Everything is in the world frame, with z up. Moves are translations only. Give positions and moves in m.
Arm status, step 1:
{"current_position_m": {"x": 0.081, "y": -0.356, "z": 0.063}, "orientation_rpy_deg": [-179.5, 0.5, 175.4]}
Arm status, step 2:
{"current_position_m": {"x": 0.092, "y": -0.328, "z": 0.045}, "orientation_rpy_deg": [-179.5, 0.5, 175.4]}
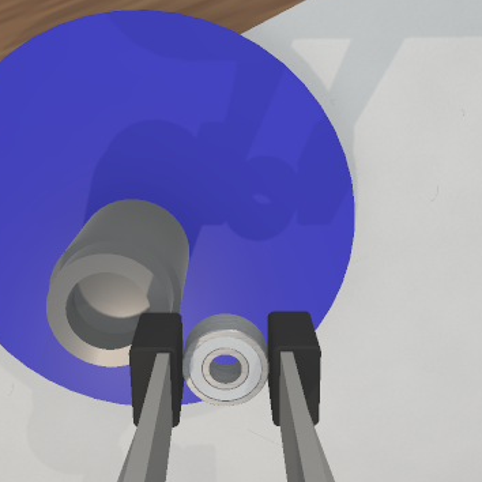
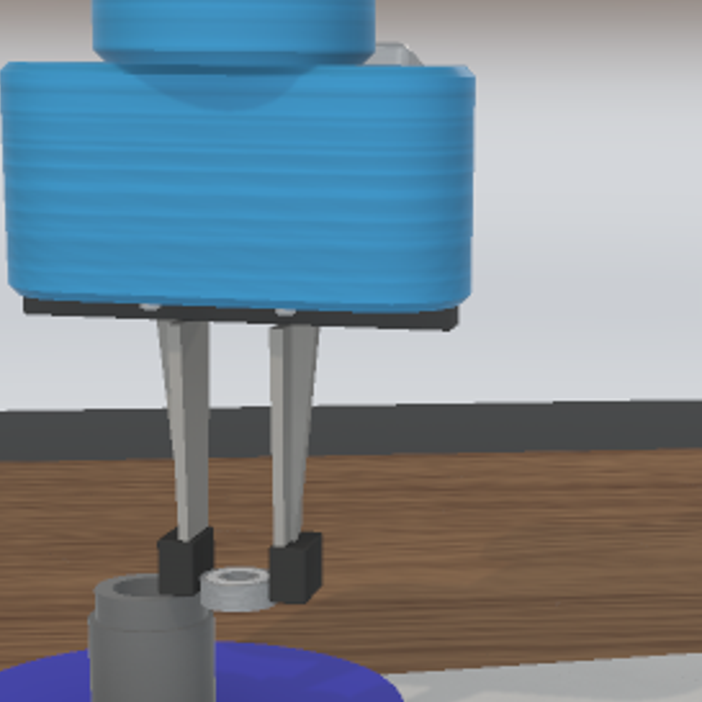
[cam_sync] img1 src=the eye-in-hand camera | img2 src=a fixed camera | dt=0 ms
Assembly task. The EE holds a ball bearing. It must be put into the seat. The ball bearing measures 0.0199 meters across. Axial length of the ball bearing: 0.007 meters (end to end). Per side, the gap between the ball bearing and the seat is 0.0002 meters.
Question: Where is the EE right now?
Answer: {"x": 0.092, "y": -0.328, "z": 0.045}

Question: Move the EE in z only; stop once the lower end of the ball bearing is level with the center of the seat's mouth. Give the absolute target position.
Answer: {"x": 0.092, "y": -0.328, "z": 0.045}
